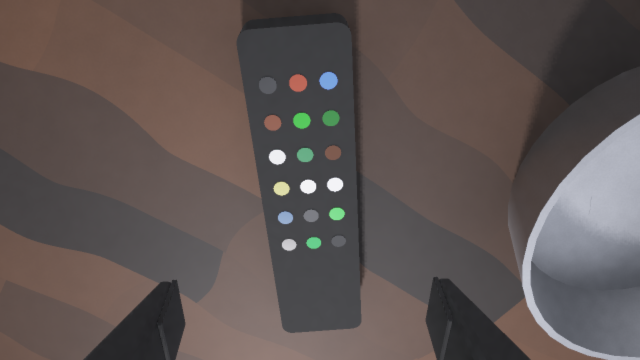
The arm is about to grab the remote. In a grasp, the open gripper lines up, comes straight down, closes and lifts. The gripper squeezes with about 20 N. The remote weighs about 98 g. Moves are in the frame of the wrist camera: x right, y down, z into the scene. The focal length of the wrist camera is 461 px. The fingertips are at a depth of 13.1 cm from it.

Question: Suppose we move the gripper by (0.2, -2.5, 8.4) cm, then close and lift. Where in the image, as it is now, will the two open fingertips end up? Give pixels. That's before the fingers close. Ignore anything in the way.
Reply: (240, 200) and (390, 199)

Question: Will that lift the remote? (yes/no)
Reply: yes

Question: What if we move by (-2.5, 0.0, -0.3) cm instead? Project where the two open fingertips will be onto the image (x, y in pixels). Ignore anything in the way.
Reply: (86, 305) and (340, 302)

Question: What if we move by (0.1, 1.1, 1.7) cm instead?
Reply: (202, 320) and (420, 317)

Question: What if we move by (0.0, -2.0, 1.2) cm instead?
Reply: (193, 226) and (419, 225)

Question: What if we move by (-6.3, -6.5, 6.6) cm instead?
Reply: (79, 107) and (245, 107)
